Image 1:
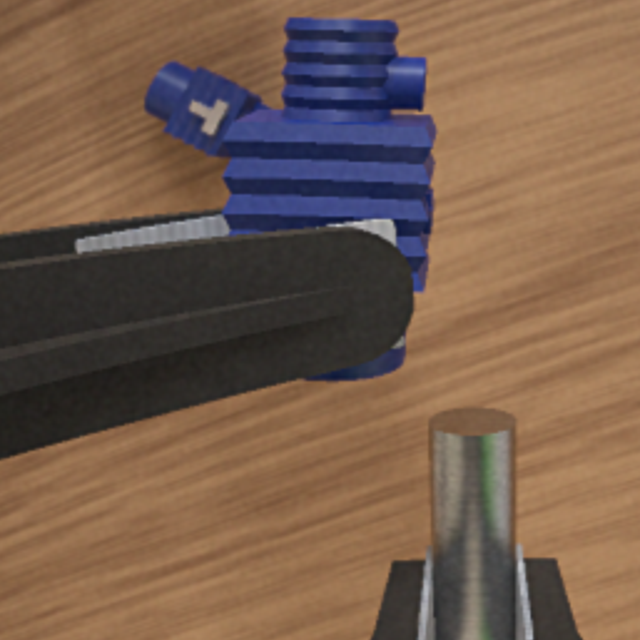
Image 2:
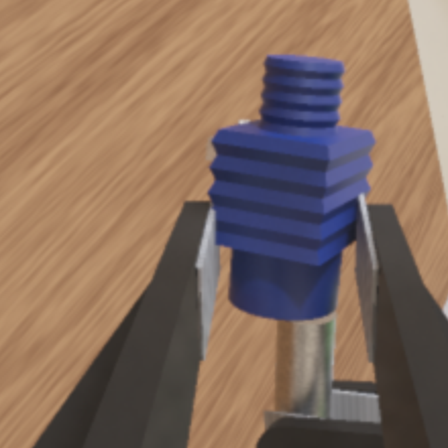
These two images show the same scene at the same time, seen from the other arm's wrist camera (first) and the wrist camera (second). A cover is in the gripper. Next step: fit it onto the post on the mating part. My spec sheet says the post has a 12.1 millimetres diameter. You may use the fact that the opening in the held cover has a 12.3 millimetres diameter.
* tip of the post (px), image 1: (472, 421)
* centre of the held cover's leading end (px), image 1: (329, 359)
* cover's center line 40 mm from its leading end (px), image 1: (340, 52)
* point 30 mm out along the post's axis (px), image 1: (470, 200)
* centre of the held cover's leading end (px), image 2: (282, 302)
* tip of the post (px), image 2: (306, 312)
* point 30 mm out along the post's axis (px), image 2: (314, 170)
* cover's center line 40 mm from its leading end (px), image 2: (302, 83)
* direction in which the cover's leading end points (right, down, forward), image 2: [-0.10, 0.96, 0.26]
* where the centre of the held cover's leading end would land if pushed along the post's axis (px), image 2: (280, 350)
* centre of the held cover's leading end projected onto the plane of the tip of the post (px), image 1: (333, 428)

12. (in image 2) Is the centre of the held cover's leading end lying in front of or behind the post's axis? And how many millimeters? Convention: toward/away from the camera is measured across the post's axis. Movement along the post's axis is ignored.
in front, 18.2 mm

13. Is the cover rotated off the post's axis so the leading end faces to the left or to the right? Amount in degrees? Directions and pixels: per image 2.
left, 2°

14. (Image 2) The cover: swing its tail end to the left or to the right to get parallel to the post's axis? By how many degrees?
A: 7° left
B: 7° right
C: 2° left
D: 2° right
C

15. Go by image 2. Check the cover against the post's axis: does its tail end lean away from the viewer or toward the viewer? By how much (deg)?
away, 4°

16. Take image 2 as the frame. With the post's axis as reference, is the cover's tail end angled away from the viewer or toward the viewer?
away

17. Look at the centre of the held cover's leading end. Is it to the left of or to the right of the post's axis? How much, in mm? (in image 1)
left, 18.8 mm
